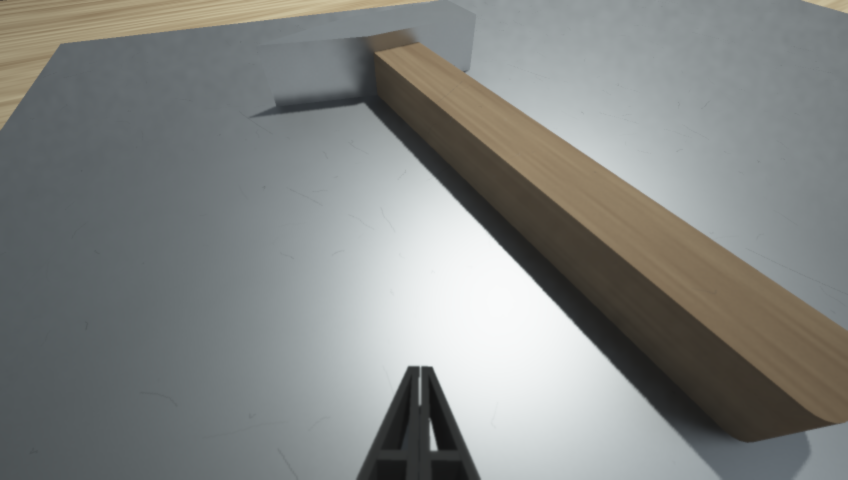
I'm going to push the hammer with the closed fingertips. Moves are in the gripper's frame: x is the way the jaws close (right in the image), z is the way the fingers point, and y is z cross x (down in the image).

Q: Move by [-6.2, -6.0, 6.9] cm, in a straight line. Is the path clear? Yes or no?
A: Yes

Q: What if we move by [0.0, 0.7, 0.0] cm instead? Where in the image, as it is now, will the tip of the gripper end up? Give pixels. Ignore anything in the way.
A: [419, 406]
